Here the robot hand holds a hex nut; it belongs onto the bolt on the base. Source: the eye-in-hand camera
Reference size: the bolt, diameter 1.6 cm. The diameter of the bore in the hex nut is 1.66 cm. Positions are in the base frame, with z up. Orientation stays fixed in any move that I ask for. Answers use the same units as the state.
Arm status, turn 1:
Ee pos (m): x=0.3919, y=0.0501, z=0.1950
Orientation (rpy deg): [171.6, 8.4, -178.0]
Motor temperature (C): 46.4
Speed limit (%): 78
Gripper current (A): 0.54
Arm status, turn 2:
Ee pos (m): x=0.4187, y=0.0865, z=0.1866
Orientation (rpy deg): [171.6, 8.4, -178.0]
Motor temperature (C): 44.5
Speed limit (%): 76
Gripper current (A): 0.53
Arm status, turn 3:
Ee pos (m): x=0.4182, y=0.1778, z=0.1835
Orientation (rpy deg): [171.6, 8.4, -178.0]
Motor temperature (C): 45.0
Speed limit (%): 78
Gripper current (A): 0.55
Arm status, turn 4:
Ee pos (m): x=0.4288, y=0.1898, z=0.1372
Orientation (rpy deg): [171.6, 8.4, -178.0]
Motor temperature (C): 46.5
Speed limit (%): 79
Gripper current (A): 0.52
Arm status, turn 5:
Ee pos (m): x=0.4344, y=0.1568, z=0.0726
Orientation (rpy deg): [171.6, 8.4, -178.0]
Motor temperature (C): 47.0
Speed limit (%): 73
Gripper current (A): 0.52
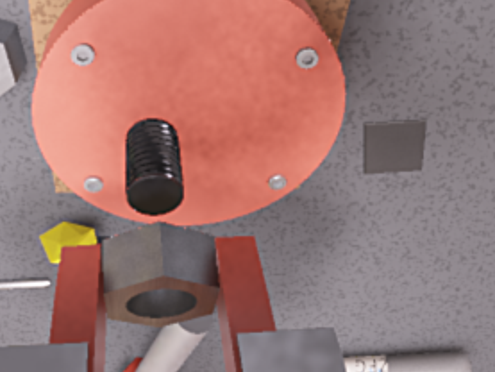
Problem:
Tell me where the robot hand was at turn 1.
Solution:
x=0.3919, y=0.0501, z=0.1950
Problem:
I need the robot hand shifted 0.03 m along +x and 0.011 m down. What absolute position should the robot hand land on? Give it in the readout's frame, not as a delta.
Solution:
x=0.4644, y=0.1568, z=0.0616
